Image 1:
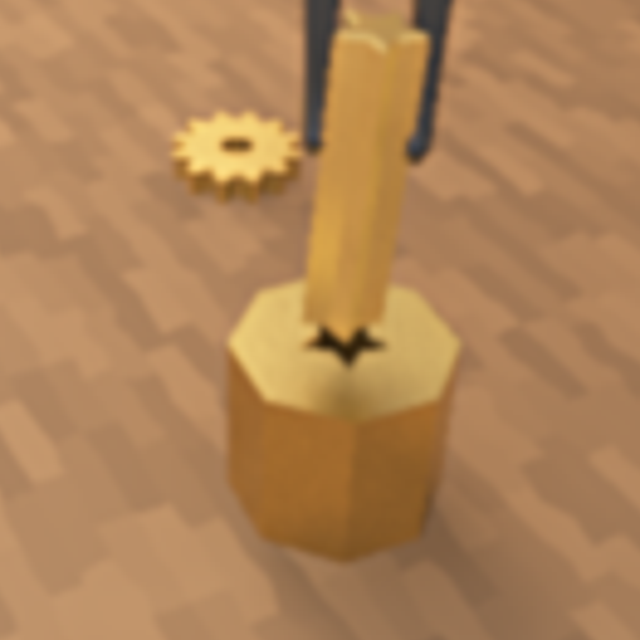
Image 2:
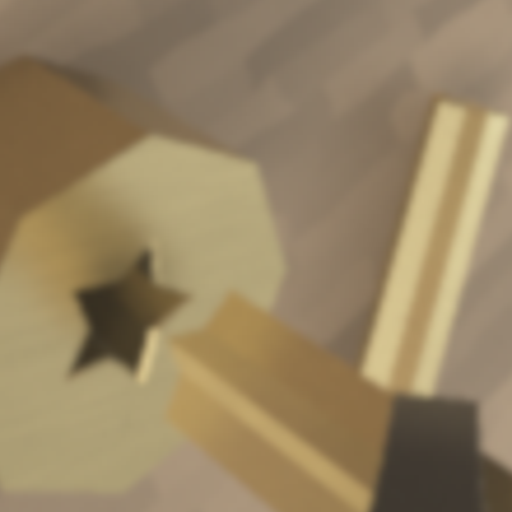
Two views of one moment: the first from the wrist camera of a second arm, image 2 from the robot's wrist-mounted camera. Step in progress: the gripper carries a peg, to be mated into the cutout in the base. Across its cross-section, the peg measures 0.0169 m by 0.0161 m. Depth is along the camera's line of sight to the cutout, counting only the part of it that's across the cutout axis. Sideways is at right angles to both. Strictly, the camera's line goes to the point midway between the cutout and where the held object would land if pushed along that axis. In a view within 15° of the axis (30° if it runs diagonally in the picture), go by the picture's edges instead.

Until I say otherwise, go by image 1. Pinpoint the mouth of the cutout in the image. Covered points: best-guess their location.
[344, 337]
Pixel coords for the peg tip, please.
[339, 317]
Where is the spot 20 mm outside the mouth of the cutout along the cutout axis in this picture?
[350, 263]
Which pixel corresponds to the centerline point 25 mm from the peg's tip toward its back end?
[353, 218]
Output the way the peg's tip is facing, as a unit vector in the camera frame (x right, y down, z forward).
[-0.07, 0.82, 0.56]
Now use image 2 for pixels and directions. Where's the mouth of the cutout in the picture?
[127, 317]
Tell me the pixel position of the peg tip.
[210, 356]
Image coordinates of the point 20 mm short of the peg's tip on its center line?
[302, 424]
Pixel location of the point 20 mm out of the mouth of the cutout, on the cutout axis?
[206, 388]
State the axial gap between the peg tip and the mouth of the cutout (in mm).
10.9 mm
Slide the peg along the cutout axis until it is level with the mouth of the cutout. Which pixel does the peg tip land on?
[167, 320]
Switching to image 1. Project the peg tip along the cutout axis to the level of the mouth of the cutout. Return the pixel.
[337, 357]
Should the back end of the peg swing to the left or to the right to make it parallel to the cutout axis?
left
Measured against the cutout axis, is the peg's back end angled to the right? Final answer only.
yes
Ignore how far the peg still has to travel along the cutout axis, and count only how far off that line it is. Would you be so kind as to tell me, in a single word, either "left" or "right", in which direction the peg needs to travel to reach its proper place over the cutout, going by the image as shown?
right
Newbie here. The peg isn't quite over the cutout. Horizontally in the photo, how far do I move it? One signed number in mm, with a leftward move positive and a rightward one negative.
-1.4 mm
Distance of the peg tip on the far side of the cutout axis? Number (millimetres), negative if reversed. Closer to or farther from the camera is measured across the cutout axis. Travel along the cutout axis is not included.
-6.7
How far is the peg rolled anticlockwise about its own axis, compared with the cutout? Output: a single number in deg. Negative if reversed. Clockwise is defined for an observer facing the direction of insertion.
3
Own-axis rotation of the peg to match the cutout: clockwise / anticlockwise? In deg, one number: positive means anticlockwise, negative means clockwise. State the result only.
-3
